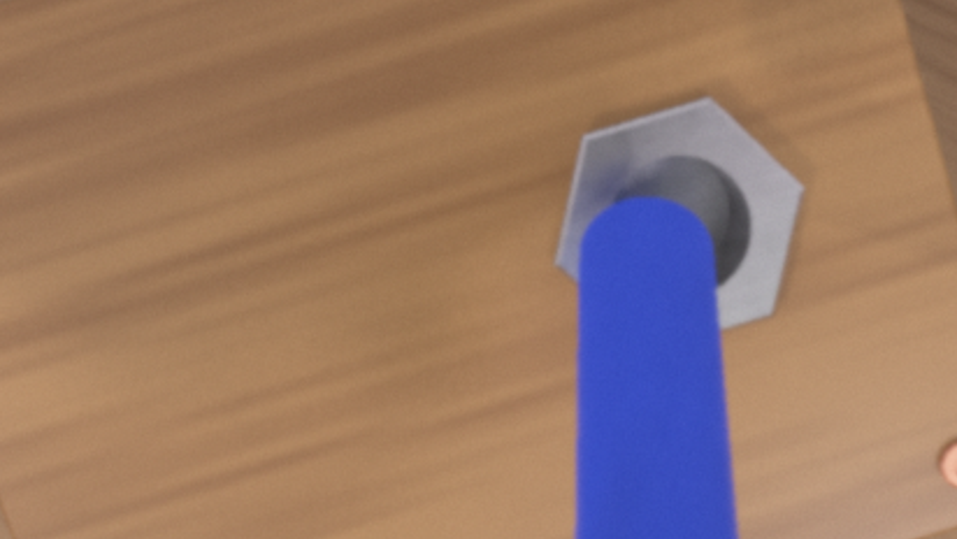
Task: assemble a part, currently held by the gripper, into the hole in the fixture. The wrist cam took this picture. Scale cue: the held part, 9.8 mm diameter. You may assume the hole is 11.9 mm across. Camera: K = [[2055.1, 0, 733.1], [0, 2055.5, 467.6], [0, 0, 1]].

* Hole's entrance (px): (680, 227)
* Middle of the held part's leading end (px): (646, 255)
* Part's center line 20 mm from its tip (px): (652, 414)
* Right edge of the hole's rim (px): (751, 227)
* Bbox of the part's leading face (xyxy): [579, 197, 713, 312]
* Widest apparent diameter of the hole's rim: 144 px
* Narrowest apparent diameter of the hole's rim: 142 px
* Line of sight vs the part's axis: 31.0°
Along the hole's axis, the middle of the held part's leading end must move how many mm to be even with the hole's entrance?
Can't tell exactly from nearly end-on: probably 8 to 26 mm. A look from the side would settle it.
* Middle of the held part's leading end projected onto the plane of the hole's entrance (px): (636, 238)
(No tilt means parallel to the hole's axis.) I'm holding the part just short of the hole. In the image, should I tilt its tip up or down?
Down
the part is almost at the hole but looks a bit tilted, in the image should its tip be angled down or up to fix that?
its tip should be angled down.
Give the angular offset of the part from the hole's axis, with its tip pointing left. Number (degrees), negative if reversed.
-1.1
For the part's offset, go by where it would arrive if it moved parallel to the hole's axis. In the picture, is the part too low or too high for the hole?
It's too low in the picture.
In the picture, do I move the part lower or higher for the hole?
Move it higher in the picture.
